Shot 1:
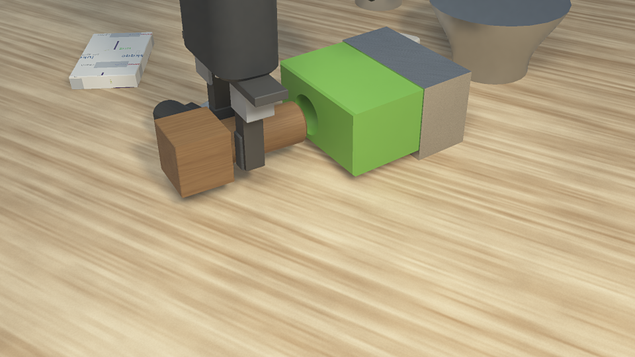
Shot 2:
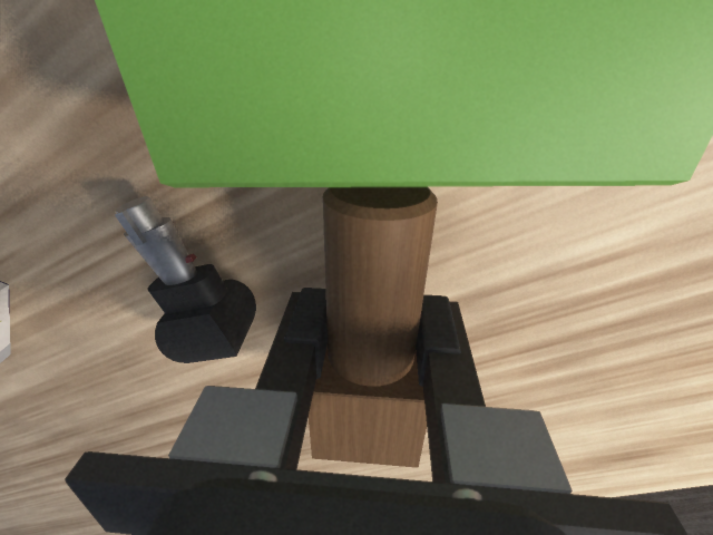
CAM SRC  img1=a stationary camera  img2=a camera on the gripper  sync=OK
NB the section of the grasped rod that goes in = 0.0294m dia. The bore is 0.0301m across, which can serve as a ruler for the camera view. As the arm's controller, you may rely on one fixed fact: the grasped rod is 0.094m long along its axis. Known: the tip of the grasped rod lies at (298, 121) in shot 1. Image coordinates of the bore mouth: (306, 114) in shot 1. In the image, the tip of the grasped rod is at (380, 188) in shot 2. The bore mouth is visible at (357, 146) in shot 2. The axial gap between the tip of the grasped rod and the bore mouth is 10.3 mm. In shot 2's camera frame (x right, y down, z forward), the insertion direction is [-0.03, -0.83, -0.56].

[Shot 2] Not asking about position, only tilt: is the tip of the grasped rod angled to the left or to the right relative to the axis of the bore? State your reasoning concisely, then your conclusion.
Tip at (380, 188)
50 mm back along its center line: (372, 334)
If it were straight, that would be at (379, 331)
The difference has a component of 7.8 px to the left
At about 3.01 px/mm, that's 7.8 / 3.01 = 2.6 mm
Its rear end leans asin(2.6 / 50) = 3° that way, so its tip points to the right
Final answer: Right

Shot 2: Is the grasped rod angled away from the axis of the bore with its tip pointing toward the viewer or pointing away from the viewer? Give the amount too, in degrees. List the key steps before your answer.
Tip at (380, 188)
50 mm back along its center line: (372, 334)
If it were straight, that would be at (379, 331)
The difference has a component of 3.2 px toward the viewer
At about 2.15 px/mm, that's 3.2 / 2.15 = 1.5 mm
Its rear end leans asin(1.5 / 50) = 2° that way, so its tip points away from the viewer
Final answer: 2° away

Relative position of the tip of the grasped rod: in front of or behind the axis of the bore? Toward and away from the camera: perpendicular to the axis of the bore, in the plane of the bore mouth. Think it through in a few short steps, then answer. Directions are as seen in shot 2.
Shot 2: tip at (380, 188), bore at (357, 146)
Shot 1: tip at (298, 121), bore at (306, 114)
Let g be the gap along the axis, d the offset away from shot 2's camera, and s the offset to the right in shot 2
s ≈ 5.4 mm
In shot 2 it looks 10.4 mm out along the axis: 0.96 g - 0.27 d + 0.01 s = 10.4
In shot 1 it looks 2.1 mm across the axis (down is positive): 0.79 d + 0.61 s = 2.1
Solving: g = 10.4 mm, d = -1.5 mm
Final answer: In front

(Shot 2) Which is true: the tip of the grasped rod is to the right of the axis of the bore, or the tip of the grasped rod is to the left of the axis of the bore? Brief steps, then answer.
Tip at (380, 188), bore at (357, 146)
Gap along the axis ≈ 10.3 mm
Pushed straight in, it lands at (380, 147)
Its miss has a component of 22.4 px to the right
Scale that way ≈ 4.16 px/mm
Offset = 22.4 / 4.16 = 5.4 mm
Final answer: Right
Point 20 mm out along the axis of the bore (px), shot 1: (282, 123)
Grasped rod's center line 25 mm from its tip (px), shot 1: (265, 130)
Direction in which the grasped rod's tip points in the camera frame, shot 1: [0.86, -0.29, 0.43]
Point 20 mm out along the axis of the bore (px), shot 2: (360, 220)
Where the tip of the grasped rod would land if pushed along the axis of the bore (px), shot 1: (310, 116)

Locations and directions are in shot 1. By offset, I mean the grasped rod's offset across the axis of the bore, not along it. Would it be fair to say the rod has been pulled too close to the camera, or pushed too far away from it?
pulled
